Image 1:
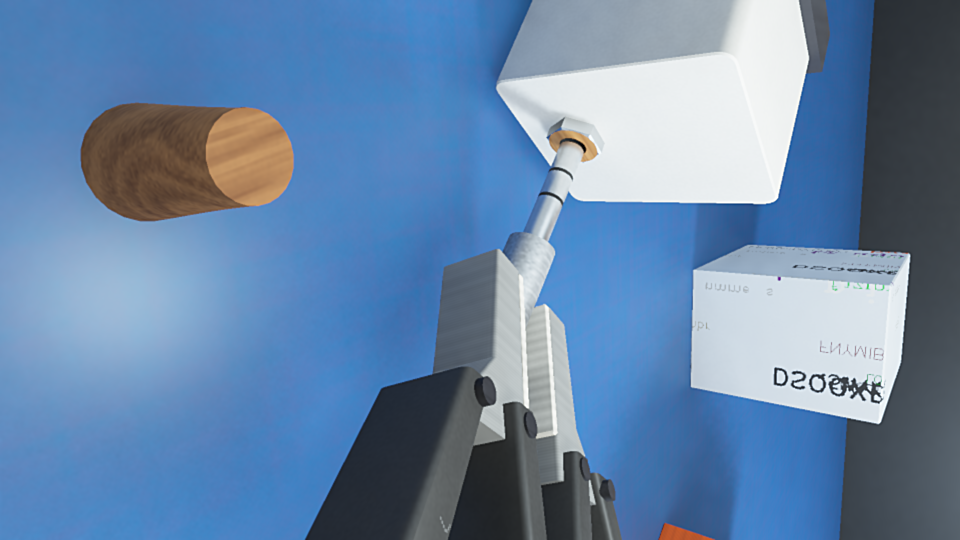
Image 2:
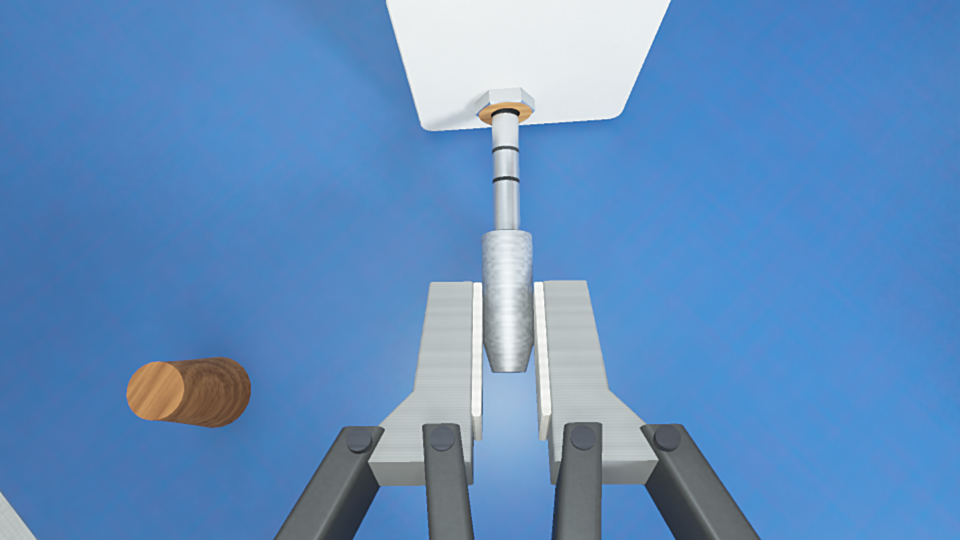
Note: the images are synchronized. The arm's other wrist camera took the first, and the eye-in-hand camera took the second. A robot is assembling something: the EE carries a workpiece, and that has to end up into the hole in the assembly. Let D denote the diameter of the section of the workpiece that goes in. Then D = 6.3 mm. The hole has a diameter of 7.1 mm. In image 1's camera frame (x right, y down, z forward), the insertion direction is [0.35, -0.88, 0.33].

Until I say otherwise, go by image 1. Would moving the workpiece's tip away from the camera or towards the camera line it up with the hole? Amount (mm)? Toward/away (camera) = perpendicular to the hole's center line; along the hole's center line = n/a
Away, 0.1 mm

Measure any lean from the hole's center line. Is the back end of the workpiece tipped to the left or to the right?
left

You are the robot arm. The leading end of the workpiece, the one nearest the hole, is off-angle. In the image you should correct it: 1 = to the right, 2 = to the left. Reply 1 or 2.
2

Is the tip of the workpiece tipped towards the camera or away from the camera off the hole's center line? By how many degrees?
Away, 3°
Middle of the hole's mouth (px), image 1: (573,146)
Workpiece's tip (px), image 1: (572,147)
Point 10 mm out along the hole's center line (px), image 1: (561,179)
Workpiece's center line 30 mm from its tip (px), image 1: (531,245)
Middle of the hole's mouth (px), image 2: (505,114)
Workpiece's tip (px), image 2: (504,115)
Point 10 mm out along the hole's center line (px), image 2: (508,153)
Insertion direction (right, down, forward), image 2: [-0.07, -0.98, 0.20]
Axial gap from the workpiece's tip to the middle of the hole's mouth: 0.3 mm
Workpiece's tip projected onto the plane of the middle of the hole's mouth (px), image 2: (504,114)
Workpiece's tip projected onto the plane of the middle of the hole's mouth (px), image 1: (572,146)

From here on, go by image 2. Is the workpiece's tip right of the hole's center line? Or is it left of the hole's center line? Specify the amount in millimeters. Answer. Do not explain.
Left, 0.1 mm

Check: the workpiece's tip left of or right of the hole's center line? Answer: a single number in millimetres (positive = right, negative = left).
-0.1
